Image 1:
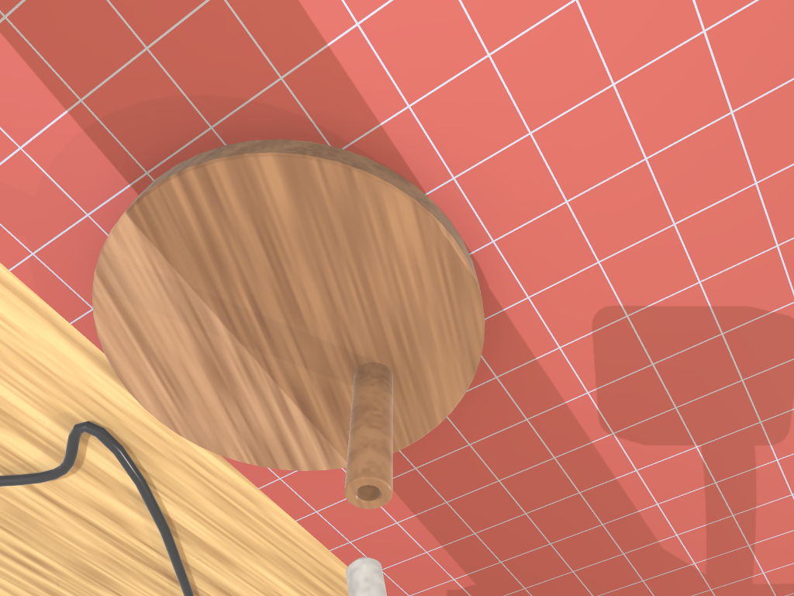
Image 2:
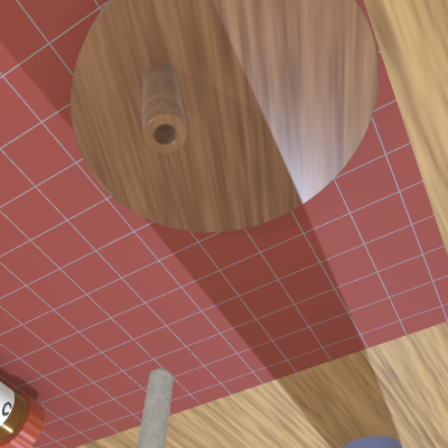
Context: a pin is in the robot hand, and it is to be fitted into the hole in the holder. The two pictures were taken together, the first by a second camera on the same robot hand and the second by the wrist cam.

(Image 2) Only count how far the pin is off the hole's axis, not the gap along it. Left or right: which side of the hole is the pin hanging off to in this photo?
left
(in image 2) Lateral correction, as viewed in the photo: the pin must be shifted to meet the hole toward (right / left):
Right
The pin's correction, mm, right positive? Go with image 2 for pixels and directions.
4.5 mm
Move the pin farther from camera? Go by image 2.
No
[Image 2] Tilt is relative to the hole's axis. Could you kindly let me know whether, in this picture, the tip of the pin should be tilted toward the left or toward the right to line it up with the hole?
The tip should be tilted toward the left.
